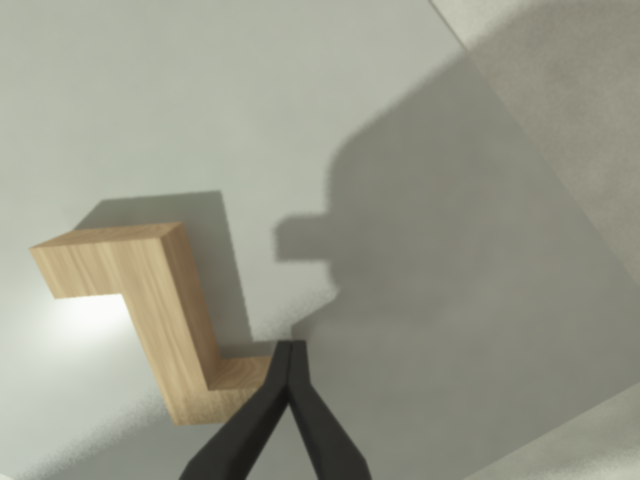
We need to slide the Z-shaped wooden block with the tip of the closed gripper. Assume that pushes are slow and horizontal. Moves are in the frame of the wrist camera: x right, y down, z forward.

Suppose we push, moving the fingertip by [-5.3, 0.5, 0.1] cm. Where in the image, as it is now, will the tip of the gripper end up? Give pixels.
[148, 363]

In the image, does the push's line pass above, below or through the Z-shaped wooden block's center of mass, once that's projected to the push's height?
Below it

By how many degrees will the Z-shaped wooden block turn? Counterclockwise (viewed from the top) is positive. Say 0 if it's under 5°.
-40

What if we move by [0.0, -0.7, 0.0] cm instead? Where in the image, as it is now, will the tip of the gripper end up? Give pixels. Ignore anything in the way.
[292, 333]
